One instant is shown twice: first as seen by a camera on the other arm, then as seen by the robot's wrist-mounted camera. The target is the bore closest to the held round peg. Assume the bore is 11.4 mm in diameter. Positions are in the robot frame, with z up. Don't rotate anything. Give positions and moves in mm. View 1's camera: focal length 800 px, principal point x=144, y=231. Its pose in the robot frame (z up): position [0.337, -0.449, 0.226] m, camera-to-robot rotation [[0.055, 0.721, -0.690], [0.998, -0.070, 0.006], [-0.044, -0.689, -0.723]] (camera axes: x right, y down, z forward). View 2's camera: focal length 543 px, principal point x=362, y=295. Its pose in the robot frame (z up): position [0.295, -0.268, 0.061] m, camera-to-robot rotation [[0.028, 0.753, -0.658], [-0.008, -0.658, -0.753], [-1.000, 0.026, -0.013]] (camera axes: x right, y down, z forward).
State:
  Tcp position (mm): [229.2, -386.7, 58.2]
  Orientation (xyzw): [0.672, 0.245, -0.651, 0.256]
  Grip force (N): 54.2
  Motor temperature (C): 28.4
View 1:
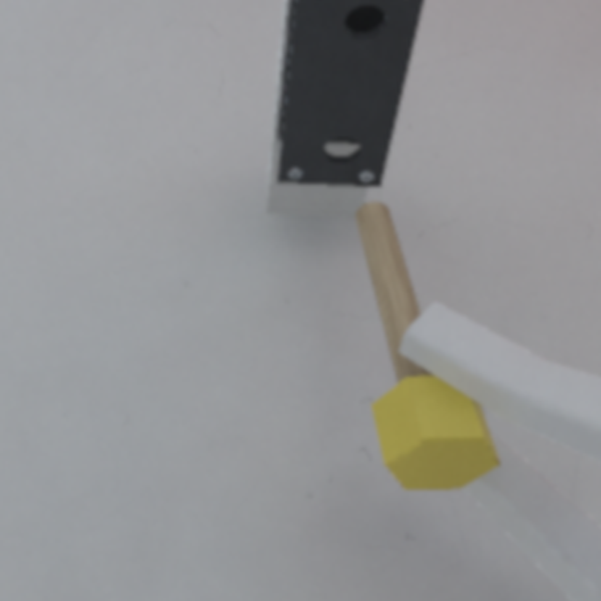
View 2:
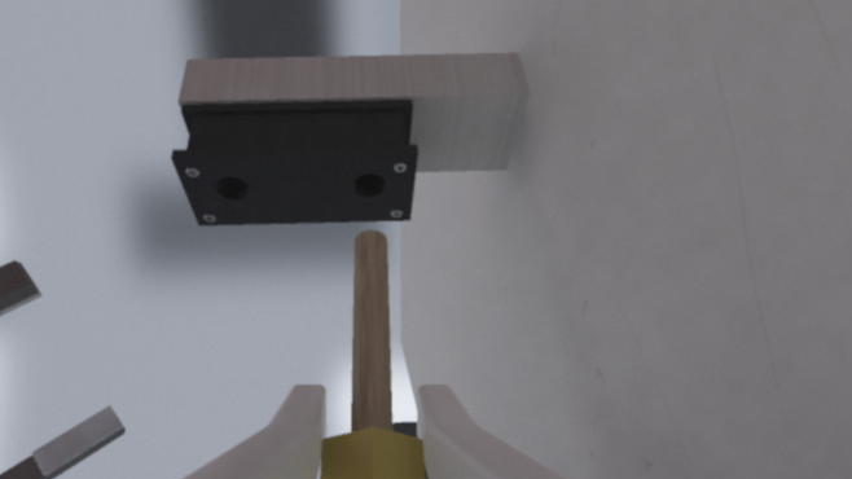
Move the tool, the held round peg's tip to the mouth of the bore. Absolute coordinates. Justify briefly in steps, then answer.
Now at [229.2, -386.7, 58.2]
Move by [-29.8, -1.9, -0.7]
x: 229.2 - 29.8 = 199.4
y: -386.7 - 1.9 = -388.6
z: 58.2 - 0.7 = 57.5
Final answer: [199.4, -388.6, 57.5]
